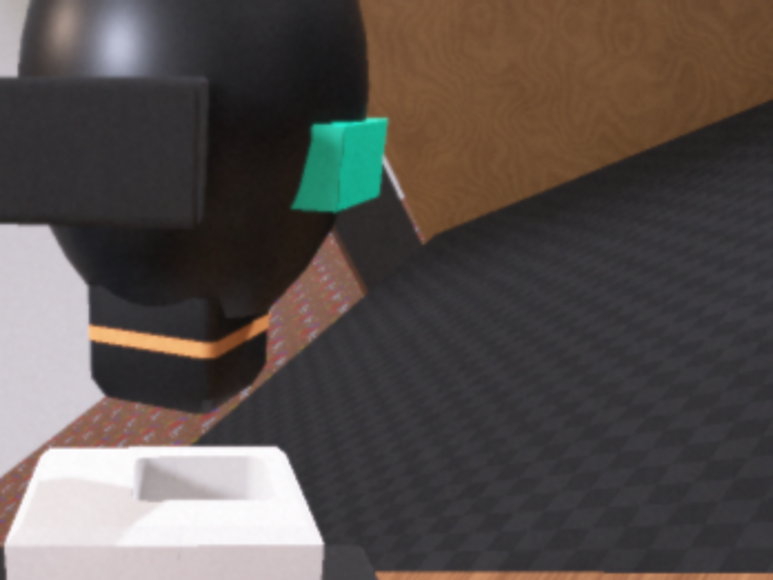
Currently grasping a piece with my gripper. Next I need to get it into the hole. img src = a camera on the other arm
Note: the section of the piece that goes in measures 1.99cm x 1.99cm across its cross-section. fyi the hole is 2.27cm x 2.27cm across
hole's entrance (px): [201, 476]
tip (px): [179, 388]
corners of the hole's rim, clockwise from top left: [134, 456], [262, 455], [278, 500], [130, 501]
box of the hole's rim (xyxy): [130, 455, 278, 501]
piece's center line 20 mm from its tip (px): [182, 249]
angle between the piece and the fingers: 90.0 degrees
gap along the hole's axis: 16.8 mm
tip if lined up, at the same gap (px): [202, 376]
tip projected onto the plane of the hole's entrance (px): [179, 494]
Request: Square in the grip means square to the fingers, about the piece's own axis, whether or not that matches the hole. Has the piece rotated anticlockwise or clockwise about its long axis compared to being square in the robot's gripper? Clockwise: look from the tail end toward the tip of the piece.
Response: clockwise
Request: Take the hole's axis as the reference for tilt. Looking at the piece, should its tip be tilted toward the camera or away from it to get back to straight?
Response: toward
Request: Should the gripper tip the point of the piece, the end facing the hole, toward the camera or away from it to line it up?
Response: Toward the camera
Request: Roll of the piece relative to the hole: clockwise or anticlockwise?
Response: clockwise
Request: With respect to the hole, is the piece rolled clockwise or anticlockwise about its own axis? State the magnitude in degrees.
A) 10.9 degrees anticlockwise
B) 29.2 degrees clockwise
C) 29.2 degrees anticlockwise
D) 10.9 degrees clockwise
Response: B
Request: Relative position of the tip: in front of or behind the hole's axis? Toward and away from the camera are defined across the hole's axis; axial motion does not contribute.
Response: in front
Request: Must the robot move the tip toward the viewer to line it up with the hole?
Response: no
